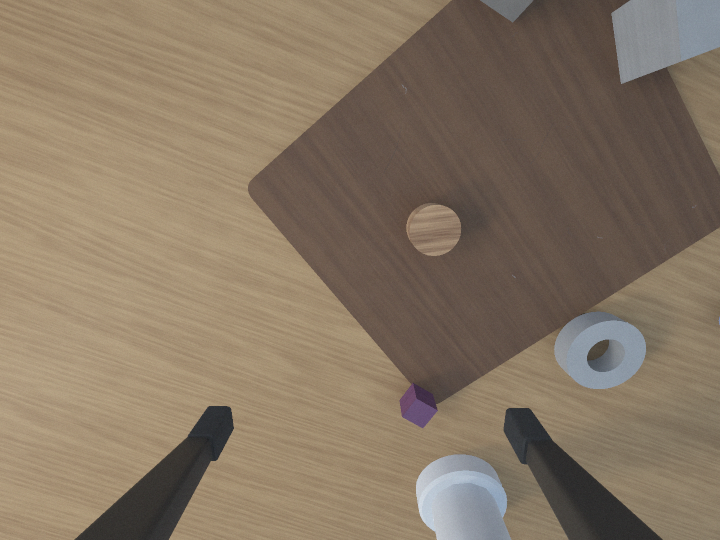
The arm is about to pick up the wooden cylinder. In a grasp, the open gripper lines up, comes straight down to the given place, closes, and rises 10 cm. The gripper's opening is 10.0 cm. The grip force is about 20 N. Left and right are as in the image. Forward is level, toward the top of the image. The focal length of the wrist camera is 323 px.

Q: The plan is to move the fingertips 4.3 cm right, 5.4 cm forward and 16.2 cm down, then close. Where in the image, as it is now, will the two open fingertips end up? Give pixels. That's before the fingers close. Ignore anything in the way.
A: [358, 220] and [482, 220]

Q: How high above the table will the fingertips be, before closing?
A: 1.1 cm

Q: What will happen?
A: It's held firmly, and lifts cleanly.

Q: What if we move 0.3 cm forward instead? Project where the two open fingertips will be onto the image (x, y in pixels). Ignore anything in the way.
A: [232, 410] and [505, 412]

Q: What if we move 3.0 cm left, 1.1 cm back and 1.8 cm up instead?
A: [124, 481] and [427, 484]

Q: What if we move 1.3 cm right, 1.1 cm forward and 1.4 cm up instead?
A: [251, 420] and [569, 422]

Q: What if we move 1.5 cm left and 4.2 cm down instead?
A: [235, 358] and [437, 358]
